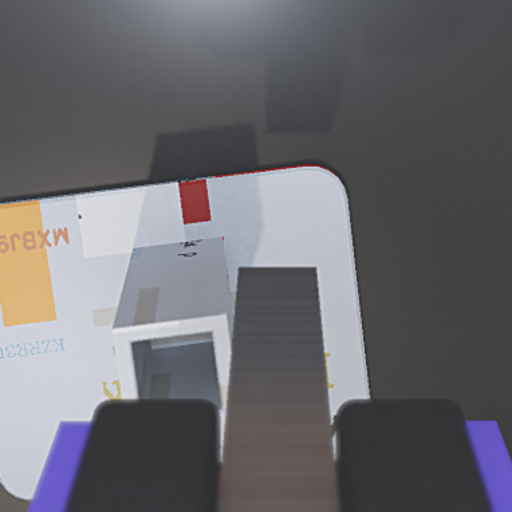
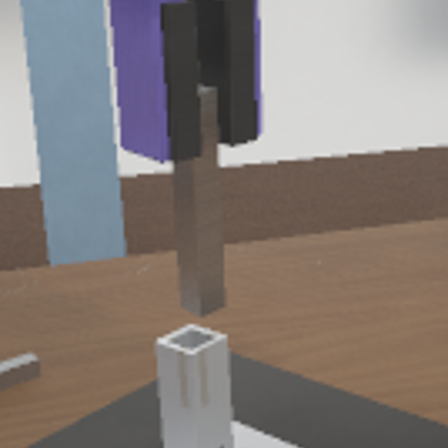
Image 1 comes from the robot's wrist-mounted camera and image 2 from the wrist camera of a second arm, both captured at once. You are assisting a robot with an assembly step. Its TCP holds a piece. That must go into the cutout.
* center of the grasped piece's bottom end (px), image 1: (277, 303)
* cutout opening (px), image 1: (176, 376)
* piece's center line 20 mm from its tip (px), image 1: (277, 379)
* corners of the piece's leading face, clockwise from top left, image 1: (238, 266), (316, 266), (316, 340), (238, 340)
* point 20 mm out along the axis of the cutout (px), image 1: (170, 445)
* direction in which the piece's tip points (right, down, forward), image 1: [0.00, -0.22, 0.97]
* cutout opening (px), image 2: (191, 338)
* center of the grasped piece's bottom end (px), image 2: (203, 306)
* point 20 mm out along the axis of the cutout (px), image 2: (186, 264)
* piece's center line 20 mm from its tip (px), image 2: (199, 238)
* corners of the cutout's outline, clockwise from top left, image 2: (165, 340), (191, 328), (217, 336), (191, 349)
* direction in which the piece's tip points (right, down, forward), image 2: [0.02, 0.94, 0.33]
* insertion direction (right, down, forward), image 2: [0.04, 0.97, 0.24]
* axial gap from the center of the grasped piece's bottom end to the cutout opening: 3 mm
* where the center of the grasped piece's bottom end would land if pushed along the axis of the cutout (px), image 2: (203, 315)
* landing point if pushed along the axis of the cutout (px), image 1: (276, 297)

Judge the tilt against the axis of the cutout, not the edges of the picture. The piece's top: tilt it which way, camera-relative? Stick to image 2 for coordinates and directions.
Away from the camera.

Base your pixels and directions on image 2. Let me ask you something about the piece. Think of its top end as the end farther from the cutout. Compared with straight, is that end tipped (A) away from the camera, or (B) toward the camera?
B

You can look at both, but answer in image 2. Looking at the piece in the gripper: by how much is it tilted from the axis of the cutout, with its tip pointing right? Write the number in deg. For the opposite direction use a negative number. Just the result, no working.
-1

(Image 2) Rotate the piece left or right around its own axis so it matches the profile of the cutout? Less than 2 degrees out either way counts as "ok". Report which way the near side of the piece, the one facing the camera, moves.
right

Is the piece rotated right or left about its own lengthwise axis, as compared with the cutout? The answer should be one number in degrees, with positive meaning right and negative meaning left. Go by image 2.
-7

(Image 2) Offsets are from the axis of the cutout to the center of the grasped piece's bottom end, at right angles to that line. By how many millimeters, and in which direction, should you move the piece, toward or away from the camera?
14 mm toward the camera

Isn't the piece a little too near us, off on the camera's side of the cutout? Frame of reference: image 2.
No

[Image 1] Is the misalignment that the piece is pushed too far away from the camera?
No
